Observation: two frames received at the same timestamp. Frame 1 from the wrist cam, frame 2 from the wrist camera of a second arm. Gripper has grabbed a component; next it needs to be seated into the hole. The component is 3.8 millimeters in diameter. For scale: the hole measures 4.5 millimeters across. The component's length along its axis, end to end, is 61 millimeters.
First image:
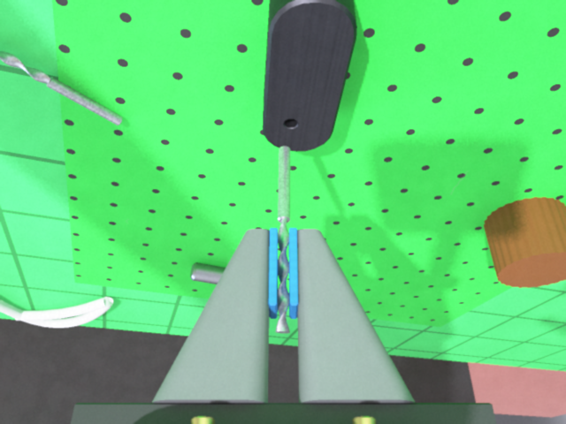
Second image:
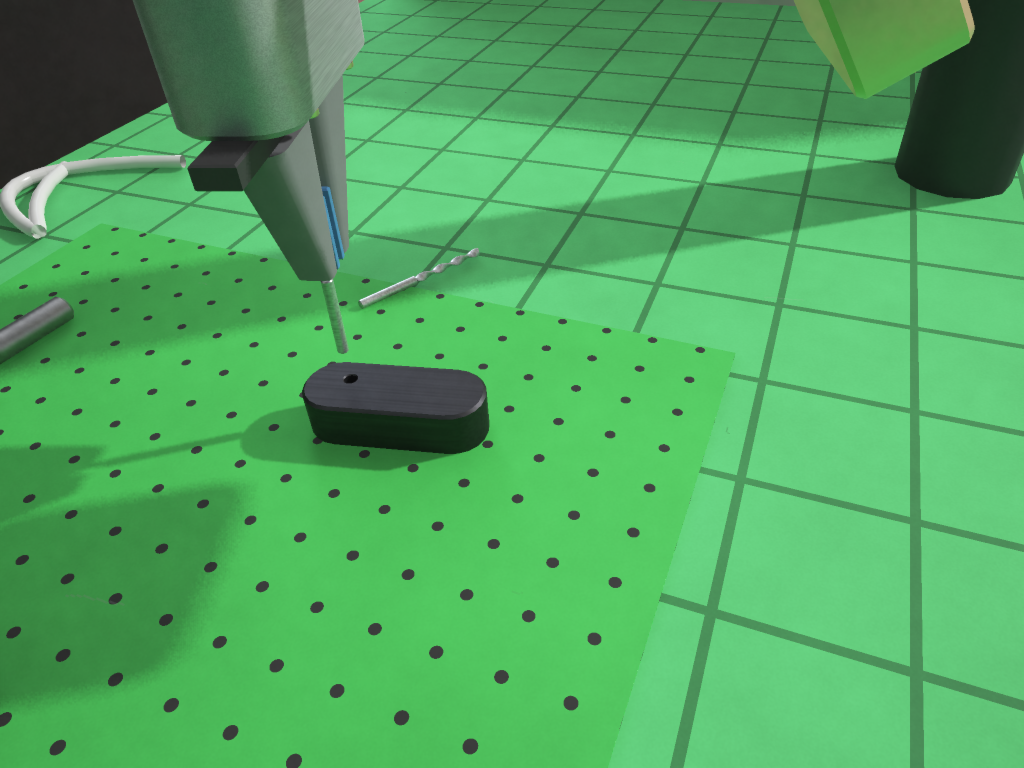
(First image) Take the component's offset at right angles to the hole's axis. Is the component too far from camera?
Yes
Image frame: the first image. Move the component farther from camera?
No
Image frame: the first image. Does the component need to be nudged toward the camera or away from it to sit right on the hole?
Toward it
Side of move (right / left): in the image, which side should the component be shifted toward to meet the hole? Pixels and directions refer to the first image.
Right
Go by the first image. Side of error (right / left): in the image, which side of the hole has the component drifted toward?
Left
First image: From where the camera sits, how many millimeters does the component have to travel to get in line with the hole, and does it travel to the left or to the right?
2.1 mm, to the right
